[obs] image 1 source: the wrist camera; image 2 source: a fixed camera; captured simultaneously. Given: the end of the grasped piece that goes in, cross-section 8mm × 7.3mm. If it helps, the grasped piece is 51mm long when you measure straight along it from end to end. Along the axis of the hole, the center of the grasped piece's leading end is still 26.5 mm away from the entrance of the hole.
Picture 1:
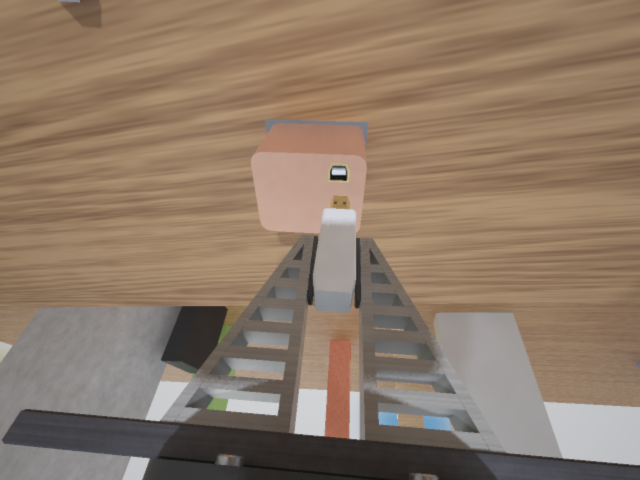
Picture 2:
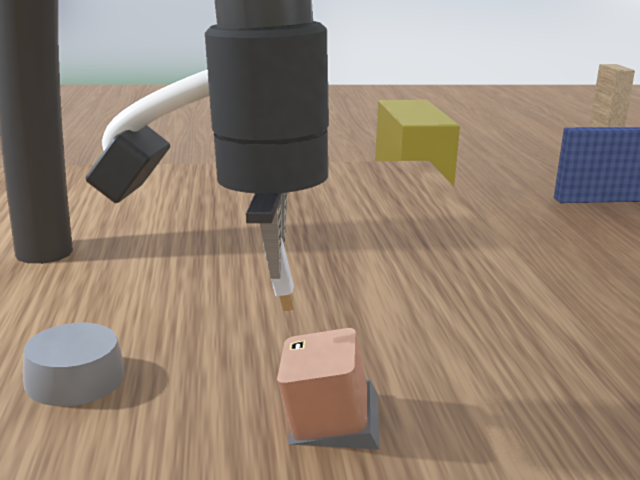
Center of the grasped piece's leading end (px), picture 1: (340, 203)
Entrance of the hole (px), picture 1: (338, 173)
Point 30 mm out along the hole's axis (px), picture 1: (336, 207)
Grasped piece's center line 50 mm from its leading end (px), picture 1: (332, 300)
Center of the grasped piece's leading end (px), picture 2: (289, 308)
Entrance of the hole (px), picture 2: (297, 345)
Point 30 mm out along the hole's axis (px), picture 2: (287, 304)
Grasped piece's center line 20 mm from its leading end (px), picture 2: (281, 280)
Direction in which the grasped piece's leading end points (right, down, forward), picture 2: [0.21, 0.91, 0.37]
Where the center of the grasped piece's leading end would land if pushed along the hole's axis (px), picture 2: (297, 344)
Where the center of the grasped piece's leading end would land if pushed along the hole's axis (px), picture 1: (341, 173)
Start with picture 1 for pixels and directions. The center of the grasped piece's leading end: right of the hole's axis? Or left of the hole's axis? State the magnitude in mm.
Right, 1.5 mm
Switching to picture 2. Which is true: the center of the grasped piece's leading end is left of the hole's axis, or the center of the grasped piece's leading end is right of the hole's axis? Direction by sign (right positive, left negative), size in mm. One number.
+0.6
